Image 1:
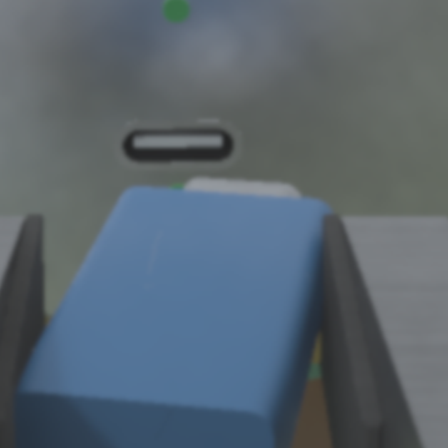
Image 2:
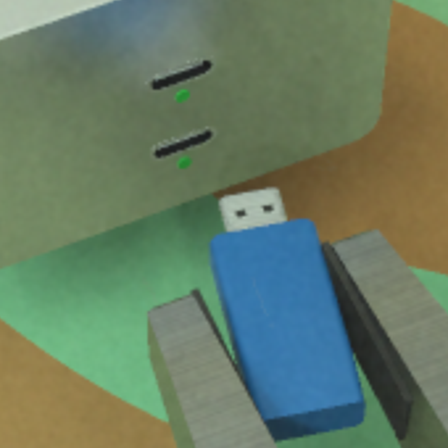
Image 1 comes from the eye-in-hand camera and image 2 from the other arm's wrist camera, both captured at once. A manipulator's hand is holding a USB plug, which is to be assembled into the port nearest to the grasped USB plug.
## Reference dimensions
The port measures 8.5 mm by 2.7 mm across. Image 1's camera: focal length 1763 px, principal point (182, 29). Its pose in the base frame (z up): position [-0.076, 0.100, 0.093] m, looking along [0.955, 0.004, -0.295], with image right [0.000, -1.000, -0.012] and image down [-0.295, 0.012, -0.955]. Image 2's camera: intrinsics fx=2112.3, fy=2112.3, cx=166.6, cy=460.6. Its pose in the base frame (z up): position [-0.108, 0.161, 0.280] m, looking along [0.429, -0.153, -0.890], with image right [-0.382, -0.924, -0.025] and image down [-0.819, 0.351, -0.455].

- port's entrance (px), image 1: (178, 145)
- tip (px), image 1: (242, 196)
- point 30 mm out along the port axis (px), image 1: (176, 325)
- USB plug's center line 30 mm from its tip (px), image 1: (158, 408)
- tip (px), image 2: (248, 196)
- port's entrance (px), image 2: (183, 143)
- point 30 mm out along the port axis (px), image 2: (272, 318)
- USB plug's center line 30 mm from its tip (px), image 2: (302, 388)
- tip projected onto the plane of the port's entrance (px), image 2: (214, 129)
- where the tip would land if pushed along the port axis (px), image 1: (237, 136)
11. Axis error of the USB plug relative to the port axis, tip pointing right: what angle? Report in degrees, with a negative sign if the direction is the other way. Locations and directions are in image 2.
+10
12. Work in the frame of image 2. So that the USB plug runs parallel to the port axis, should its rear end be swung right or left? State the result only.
right
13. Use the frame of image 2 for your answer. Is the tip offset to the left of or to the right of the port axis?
right
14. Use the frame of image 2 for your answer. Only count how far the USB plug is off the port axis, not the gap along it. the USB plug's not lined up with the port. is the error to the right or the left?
to the right
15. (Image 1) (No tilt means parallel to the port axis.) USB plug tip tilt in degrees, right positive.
10
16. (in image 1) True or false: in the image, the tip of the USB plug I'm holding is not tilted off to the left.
True
